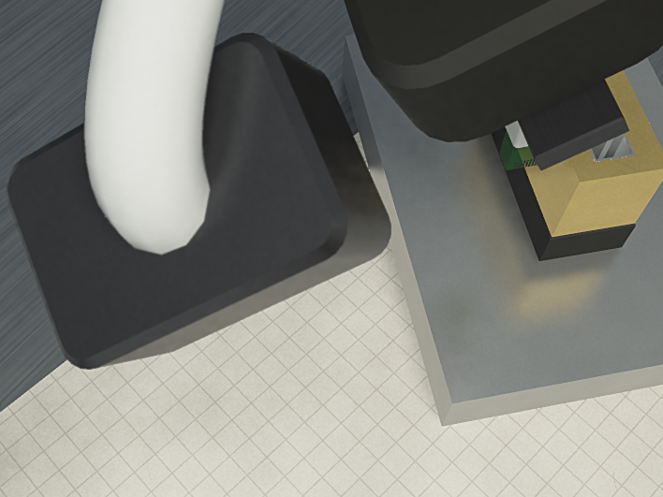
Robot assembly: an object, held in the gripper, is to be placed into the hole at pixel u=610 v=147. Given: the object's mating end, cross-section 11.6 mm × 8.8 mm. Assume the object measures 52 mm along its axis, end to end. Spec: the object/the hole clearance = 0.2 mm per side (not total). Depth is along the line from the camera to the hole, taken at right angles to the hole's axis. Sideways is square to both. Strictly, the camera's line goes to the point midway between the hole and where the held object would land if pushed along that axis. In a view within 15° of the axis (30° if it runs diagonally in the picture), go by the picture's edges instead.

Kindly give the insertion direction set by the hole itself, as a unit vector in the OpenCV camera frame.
[-0.02, 0.51, 0.86]
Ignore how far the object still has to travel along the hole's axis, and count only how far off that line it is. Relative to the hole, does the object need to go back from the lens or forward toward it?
Back from the lens, 19 mm.
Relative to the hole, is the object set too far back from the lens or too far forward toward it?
Too far forward toward the lens, 19 mm.
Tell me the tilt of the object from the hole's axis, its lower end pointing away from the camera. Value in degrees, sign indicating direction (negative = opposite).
1
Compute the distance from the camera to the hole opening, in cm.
29.5 cm
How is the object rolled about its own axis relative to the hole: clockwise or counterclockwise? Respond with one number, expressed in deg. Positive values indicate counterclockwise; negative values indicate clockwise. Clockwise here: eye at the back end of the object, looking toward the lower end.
1
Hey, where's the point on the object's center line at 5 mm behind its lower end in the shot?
[523, 149]
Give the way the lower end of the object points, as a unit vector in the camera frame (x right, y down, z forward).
[0.00, 0.51, 0.86]
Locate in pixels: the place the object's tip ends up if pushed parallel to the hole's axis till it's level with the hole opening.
[519, 161]
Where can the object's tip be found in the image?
[520, 159]
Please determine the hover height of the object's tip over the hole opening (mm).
1
